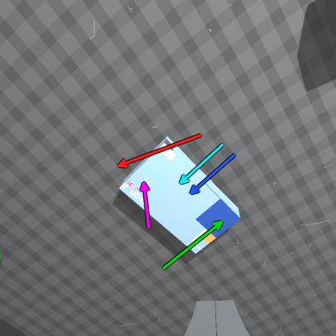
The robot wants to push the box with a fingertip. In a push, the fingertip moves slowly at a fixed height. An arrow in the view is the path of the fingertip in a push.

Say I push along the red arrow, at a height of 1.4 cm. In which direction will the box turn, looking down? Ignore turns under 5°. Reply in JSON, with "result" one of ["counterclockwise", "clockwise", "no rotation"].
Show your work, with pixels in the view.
The push goes from (200, 135) to (119, 165).
In the view, it goes mostly left.
The center of mass is at (182, 198).
The push's line passes above the center of mass.
Pushing left, above the center of mass, turns it counterclockwise.
Answer: {"result": "counterclockwise"}
